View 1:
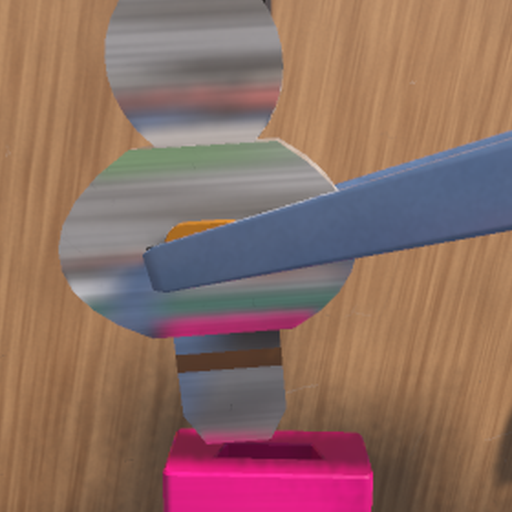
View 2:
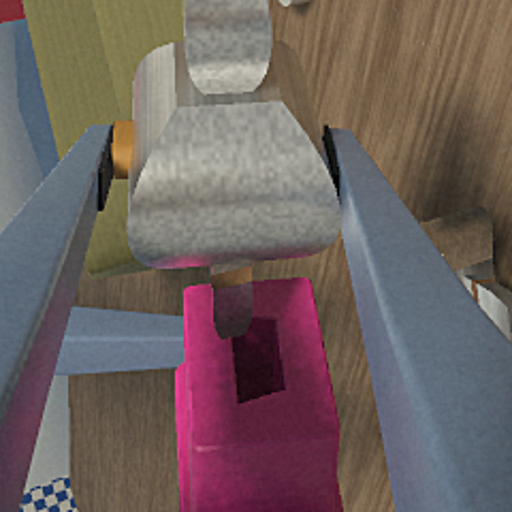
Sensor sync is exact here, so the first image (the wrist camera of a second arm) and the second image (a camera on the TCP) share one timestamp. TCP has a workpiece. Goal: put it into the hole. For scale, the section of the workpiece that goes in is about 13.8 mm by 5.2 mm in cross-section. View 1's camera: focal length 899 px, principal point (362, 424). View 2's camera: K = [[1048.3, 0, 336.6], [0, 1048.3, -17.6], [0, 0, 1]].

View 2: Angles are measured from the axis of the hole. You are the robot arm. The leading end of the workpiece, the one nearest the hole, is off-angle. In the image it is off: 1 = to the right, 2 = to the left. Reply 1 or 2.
1
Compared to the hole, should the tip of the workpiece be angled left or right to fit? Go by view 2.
Left.
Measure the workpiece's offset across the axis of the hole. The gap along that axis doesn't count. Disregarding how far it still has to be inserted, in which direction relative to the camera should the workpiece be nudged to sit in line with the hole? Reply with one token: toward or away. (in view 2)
toward
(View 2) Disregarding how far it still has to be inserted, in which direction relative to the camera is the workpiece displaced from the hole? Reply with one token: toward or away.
away
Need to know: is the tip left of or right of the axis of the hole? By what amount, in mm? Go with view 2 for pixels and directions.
Left, 4 mm
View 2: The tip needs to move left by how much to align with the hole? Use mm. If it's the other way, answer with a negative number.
-4
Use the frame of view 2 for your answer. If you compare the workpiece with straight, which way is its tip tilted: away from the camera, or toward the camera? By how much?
Toward the camera, 6.3 degrees
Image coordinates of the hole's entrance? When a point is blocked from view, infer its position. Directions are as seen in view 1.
(269, 450)
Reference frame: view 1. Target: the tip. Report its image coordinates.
(239, 437)
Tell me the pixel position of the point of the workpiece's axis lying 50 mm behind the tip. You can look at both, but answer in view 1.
(197, 48)
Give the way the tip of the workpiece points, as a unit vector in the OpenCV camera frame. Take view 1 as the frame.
[0.06, 0.94, 0.33]
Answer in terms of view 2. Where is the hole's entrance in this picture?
(256, 354)
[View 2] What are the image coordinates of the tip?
(231, 317)
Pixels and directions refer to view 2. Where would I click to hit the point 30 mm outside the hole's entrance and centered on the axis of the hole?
(262, 186)
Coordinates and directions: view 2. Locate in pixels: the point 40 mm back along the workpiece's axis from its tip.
(224, 63)
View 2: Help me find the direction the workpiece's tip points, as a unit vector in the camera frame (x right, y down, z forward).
[-0.02, 0.92, 0.39]
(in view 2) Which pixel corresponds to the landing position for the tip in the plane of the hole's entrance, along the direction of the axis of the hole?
(231, 332)
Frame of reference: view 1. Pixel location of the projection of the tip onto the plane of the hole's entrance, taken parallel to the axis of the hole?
(239, 457)
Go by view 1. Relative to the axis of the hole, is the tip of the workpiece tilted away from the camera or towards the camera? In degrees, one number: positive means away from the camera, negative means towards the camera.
1.2
